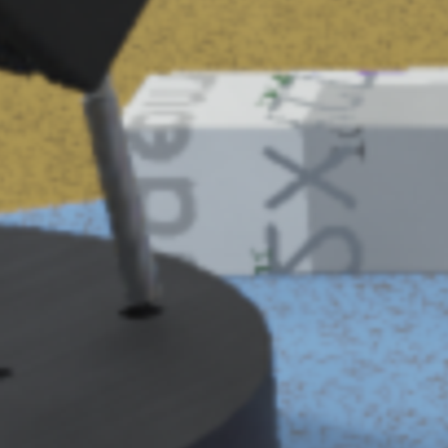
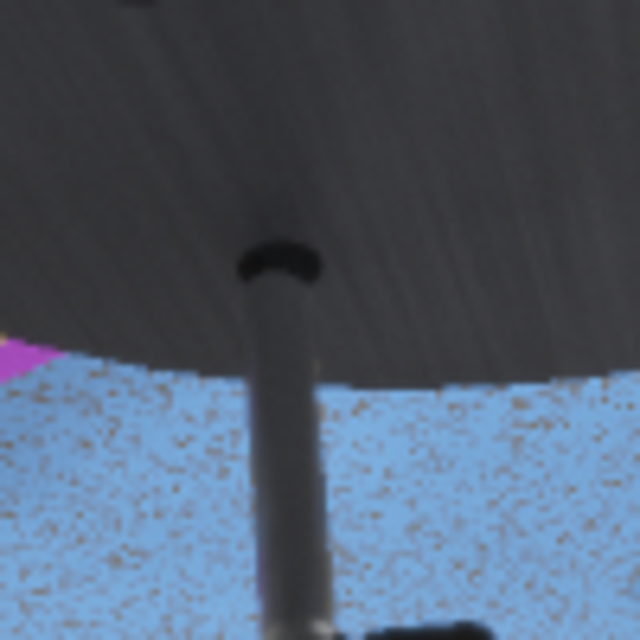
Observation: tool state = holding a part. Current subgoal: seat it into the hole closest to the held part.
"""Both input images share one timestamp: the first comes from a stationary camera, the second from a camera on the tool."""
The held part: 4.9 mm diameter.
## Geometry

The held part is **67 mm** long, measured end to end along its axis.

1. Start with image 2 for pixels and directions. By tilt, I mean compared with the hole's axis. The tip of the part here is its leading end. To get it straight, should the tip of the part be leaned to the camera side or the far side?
Lean it 10° to the camera side.
